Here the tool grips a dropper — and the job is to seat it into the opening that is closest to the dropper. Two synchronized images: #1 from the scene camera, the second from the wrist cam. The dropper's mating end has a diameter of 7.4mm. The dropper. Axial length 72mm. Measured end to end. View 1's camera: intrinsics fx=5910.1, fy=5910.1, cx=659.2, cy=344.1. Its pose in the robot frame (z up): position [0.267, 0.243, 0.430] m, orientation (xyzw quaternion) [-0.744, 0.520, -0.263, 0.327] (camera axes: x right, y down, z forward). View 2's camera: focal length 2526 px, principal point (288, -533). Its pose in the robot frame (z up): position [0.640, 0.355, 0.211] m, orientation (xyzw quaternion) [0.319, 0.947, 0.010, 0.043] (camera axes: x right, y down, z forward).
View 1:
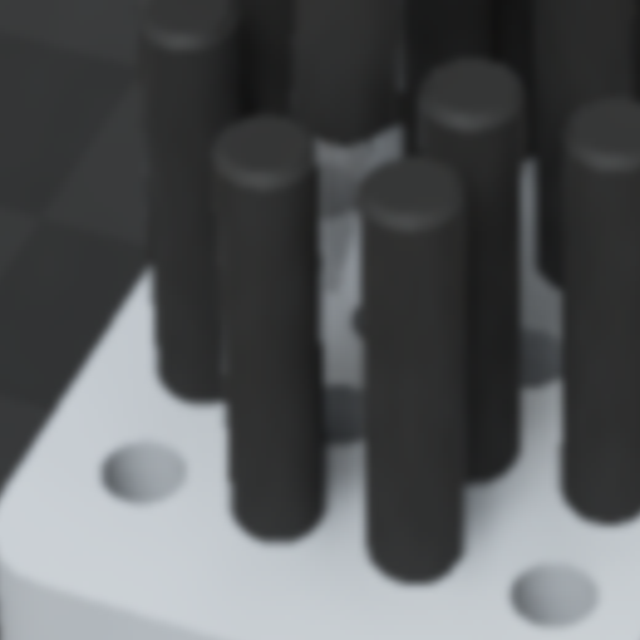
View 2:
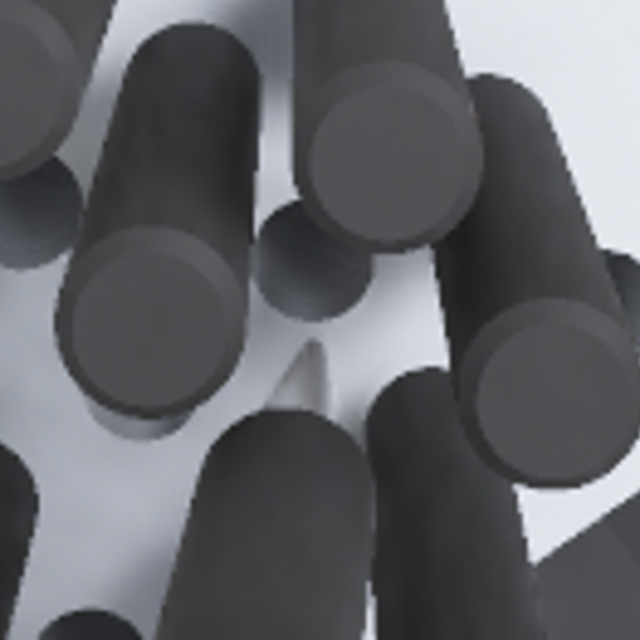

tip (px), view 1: (333, 287)
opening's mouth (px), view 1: (337, 415)
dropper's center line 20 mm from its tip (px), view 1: (341, 134)
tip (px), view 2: (313, 351)
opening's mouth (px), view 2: (312, 259)
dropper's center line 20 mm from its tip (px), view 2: (290, 477)
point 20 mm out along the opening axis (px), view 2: (313, 360)
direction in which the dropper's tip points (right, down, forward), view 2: [0.07, 0.00, 1.00]
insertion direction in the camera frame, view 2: [0.01, 0.00, 1.00]
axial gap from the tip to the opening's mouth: 18 mm
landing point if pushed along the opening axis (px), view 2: (312, 263)
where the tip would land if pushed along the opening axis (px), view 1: (336, 413)

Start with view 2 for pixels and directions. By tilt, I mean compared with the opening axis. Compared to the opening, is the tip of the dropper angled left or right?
Right.

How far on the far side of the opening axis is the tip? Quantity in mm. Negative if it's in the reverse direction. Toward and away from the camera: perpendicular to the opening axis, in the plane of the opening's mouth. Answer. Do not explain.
0

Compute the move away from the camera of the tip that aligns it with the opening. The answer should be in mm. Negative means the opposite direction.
0

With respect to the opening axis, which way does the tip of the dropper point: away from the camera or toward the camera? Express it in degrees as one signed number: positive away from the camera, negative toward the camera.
0

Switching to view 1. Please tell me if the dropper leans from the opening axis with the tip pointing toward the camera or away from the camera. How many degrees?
2 degrees toward

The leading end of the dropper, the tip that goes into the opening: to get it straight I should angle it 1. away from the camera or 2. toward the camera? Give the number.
1
